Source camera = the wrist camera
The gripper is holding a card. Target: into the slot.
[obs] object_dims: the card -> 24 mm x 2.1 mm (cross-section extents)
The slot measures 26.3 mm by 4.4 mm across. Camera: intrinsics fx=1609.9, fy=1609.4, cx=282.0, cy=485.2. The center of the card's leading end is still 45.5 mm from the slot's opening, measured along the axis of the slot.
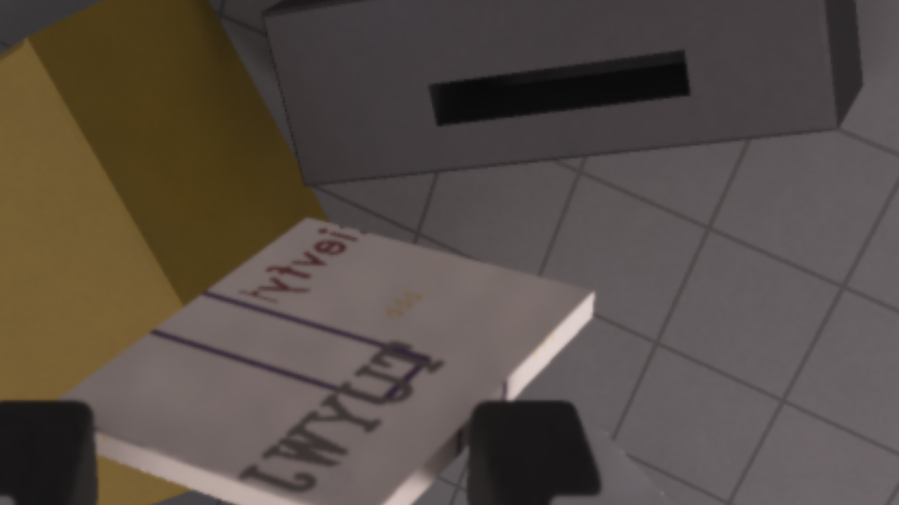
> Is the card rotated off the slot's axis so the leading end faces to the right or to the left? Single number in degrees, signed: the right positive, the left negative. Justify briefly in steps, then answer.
Leading end at [445, 264]
30 mm back along its center line: [214, 462]
If it were straight, that would be at [263, 453]
The difference has a component of 54.0 px to the left
At about 14.98 px/mm, that's 54.0 / 14.98 = 3.6 mm
Its rear end leans asin(3.6 / 30) = 7° that way, so its leading end points to the right
So: +7

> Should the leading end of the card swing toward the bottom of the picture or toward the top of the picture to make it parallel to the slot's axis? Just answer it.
Down

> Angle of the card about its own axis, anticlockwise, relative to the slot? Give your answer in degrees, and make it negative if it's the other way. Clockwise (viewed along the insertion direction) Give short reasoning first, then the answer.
Across its leading end, its midline runs from [309, 228] to [594, 302]
Matched to the slot, that would run from [314, 266] to [592, 261]
So it's rolled about 15° clockwise
So: -15

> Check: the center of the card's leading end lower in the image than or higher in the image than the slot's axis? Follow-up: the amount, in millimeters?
Higher, 1.6 mm
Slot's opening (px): [554, 89]
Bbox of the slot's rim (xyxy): [428, 49, 690, 126]
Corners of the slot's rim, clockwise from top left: [428, 84], [684, 49], [690, 95], [436, 126]
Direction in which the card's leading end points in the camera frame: [0.55, -0.50, 0.67]
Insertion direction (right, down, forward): [0.44, -0.49, 0.75]
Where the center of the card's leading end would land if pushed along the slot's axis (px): [618, 83]
